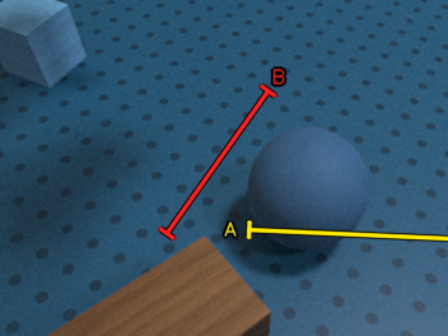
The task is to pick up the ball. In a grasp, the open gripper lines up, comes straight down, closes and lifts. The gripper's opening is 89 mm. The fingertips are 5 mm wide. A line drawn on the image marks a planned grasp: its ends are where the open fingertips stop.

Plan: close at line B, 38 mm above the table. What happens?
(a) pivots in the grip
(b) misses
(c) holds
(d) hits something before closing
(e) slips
b
